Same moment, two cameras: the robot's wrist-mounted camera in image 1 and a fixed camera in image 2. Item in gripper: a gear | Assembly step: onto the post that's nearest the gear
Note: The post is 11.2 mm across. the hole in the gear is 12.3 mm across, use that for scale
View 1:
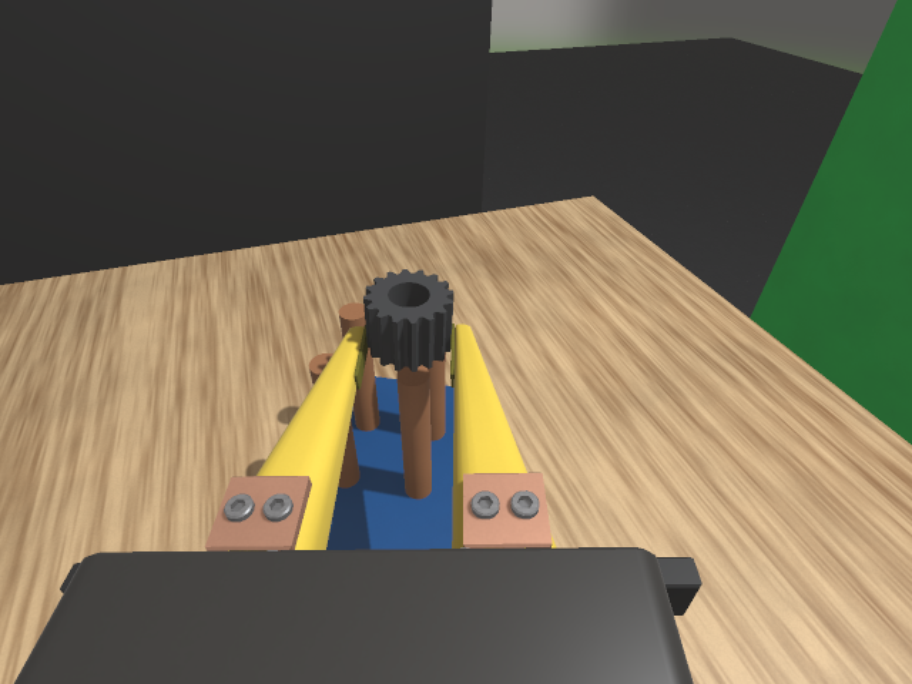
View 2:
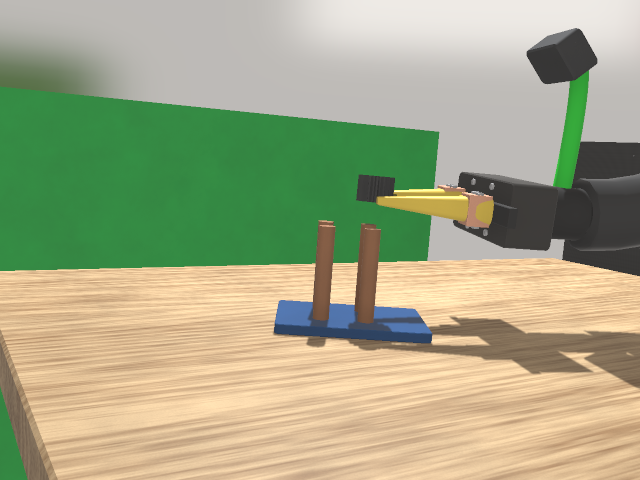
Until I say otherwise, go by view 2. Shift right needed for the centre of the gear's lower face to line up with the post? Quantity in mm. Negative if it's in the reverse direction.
-2.7
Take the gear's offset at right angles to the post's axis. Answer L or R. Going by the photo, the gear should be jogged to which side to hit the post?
L
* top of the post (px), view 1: [413, 374]
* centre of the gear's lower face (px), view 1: [409, 342]
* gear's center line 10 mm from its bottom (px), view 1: [409, 318]
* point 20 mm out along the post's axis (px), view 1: [411, 328]
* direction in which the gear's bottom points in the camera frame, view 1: [-0.04, 0.75, 0.66]
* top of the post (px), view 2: [368, 224]
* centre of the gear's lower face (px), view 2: [374, 202]
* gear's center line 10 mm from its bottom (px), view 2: [375, 188]
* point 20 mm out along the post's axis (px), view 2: [370, 197]
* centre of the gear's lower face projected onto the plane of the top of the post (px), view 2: [372, 224]
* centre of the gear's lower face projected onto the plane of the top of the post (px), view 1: [411, 380]
